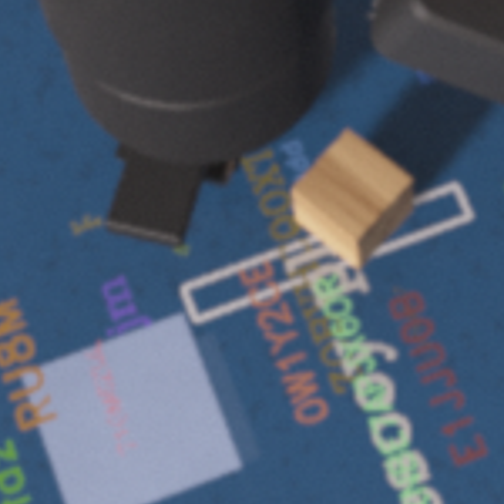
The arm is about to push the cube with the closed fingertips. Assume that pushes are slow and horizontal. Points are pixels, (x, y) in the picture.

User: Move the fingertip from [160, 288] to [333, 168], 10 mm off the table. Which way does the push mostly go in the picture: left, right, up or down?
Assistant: right

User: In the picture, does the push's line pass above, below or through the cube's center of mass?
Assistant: Above it

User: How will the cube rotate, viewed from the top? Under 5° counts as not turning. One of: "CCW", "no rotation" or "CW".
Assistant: CW
